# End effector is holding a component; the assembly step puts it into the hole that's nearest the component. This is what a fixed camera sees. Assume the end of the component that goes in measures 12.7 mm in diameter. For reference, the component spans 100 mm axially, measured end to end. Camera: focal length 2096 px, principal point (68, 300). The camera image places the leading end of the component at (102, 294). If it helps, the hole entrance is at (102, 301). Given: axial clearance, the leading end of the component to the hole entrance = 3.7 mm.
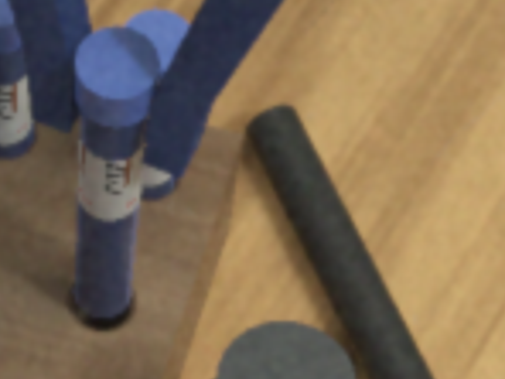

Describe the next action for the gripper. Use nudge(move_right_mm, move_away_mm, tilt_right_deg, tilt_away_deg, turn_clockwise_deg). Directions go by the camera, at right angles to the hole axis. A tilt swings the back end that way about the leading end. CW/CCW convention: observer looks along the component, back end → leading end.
nudge(0.0, 0.0, -1, 2, 0)
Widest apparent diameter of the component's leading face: 51 px
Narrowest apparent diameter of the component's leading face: 46 px
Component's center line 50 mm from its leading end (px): (109, 190)
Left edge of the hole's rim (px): (71, 300)
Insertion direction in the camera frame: [0.00, 0.44, 0.90]
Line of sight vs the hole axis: 26°
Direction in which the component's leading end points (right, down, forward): [-0.01, 0.42, 0.91]
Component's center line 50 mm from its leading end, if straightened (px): (106, 182)
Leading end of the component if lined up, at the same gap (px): (102, 294)
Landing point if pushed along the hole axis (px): (102, 301)
